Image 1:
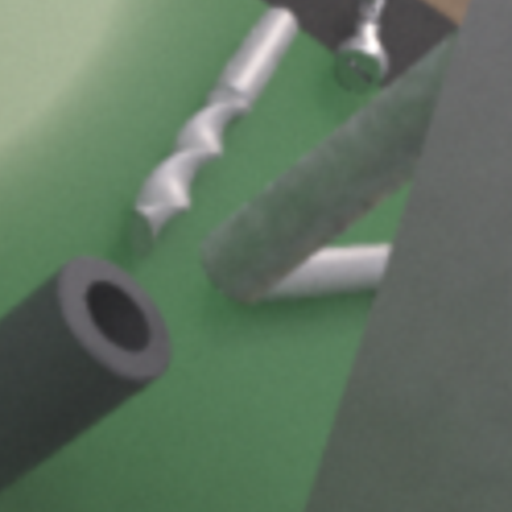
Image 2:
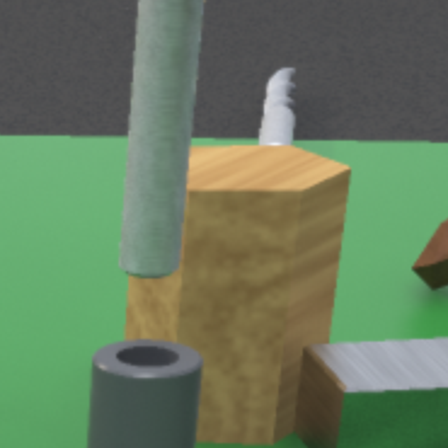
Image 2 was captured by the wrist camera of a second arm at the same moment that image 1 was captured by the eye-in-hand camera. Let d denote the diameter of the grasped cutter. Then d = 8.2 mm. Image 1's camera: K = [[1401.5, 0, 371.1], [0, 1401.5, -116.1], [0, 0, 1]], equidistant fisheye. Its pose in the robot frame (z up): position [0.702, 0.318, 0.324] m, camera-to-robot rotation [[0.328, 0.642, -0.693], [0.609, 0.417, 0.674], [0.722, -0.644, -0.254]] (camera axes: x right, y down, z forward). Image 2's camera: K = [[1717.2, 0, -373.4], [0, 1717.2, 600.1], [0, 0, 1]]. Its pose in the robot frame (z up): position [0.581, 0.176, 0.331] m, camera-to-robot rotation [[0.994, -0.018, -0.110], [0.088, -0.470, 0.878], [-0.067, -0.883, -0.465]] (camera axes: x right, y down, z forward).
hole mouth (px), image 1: x=118, y=316
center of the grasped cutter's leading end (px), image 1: x=224, y=273
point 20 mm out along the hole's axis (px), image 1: x=254, y=208
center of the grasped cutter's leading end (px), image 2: x=148, y=271
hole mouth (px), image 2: x=147, y=356
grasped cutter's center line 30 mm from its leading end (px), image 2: x=166, y=52
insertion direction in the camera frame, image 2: [0.07, 0.88, 0.47]
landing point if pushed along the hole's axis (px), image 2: x=142, y=344
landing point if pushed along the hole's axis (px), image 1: x=153, y=328
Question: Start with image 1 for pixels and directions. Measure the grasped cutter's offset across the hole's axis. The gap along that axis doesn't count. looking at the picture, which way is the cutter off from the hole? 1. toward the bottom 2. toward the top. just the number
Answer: 1
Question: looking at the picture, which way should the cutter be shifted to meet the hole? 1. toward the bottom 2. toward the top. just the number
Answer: 2
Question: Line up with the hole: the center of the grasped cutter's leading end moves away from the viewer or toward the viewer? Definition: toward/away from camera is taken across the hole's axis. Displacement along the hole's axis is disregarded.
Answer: toward
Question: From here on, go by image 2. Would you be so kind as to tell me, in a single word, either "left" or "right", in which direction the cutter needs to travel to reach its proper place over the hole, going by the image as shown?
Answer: right
